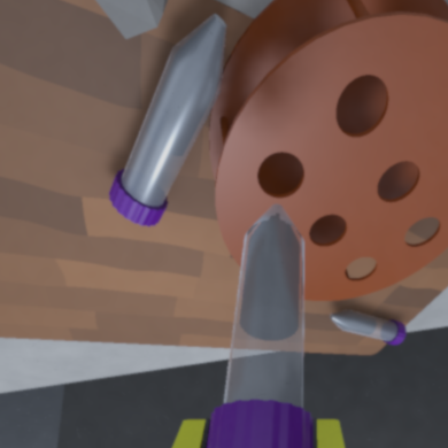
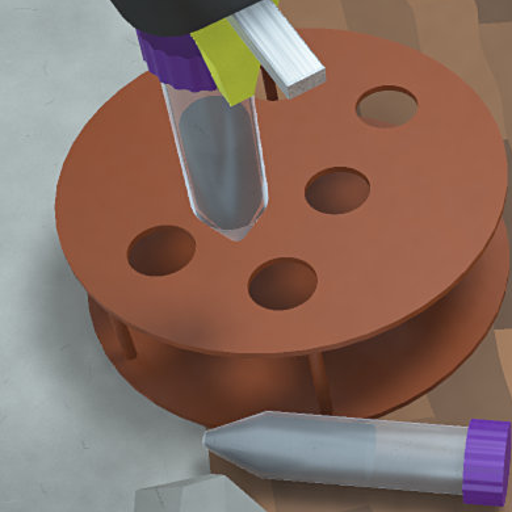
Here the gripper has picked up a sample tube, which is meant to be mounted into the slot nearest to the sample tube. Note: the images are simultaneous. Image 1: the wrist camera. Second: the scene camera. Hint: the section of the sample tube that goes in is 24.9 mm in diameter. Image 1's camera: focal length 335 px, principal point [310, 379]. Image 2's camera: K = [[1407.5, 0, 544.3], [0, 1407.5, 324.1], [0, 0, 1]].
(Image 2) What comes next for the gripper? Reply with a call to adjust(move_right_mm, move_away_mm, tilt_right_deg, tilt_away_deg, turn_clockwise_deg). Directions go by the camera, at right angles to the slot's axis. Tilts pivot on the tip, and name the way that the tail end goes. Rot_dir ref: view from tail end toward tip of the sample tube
adjust(11.5, 12.4, -2, 11, 0)
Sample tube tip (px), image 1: [277, 210]
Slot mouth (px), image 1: [281, 176]
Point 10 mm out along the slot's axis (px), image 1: [284, 188]
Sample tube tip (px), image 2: [236, 233]
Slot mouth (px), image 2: [282, 283]
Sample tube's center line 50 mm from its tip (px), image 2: [219, 147]
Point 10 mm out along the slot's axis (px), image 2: [278, 265]
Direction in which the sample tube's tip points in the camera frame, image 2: [-0.09, 0.47, 0.88]
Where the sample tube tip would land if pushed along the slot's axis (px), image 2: [257, 315]
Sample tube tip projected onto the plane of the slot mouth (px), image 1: [263, 149]
